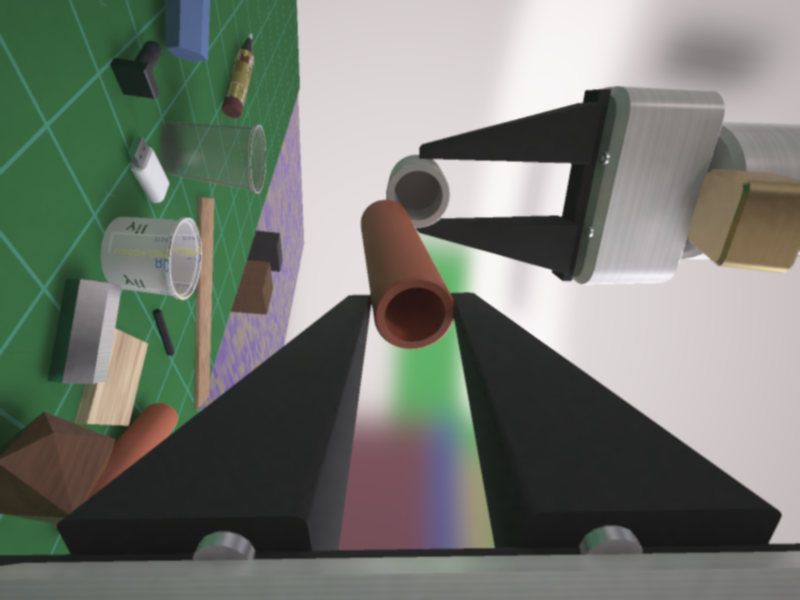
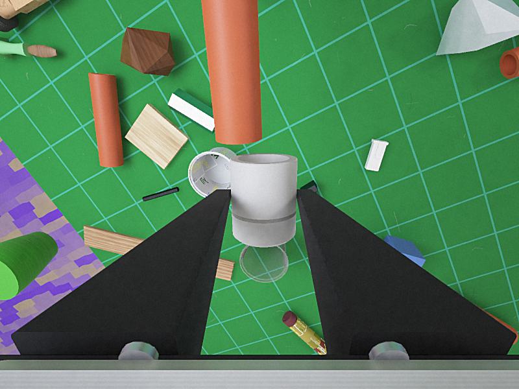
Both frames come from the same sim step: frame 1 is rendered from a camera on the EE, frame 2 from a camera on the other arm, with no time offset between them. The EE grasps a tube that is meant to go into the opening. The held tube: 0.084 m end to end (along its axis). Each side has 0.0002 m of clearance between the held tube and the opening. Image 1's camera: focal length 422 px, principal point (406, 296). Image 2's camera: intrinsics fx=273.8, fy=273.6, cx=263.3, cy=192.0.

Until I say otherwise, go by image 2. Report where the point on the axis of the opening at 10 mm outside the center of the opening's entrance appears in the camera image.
(263, 133)
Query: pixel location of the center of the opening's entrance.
(263, 158)
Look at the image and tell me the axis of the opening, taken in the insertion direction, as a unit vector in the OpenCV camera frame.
[0.01, 0.96, 0.28]
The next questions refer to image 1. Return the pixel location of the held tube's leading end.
(384, 224)
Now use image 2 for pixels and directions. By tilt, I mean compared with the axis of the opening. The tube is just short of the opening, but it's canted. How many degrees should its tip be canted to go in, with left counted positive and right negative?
+2°
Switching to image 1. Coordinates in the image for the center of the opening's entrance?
(418, 196)
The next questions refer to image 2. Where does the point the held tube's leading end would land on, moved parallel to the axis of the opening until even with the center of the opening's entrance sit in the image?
(239, 153)
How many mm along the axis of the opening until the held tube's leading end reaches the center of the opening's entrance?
7 mm
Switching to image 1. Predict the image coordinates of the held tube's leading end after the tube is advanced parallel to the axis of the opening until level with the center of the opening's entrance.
(385, 220)
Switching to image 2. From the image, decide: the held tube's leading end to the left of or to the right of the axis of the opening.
left
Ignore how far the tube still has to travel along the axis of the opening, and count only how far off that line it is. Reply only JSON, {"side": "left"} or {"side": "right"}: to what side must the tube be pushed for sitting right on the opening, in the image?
{"side": "right"}
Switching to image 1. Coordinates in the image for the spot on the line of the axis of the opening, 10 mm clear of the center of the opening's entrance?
(418, 200)
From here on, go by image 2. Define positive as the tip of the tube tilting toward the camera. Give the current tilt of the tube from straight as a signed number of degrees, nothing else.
-8
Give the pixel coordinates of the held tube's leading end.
(239, 138)
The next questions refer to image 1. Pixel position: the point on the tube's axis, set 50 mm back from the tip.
(399, 266)
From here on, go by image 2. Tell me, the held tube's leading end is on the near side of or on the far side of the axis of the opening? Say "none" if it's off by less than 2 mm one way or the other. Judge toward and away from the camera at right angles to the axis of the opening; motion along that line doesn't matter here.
far side
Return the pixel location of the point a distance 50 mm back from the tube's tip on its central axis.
(230, 9)
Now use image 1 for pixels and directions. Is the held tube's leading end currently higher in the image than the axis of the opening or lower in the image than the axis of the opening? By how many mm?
lower, 11 mm
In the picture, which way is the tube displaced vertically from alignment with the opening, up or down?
Down
